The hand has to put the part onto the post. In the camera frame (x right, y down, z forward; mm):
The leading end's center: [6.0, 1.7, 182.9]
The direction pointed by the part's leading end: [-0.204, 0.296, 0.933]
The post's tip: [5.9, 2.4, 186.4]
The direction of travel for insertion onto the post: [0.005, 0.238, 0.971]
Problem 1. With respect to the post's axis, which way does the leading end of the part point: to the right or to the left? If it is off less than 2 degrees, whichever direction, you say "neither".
left
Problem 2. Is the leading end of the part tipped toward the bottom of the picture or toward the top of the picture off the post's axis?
down
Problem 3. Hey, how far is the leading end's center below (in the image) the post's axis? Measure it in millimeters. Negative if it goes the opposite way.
0.2
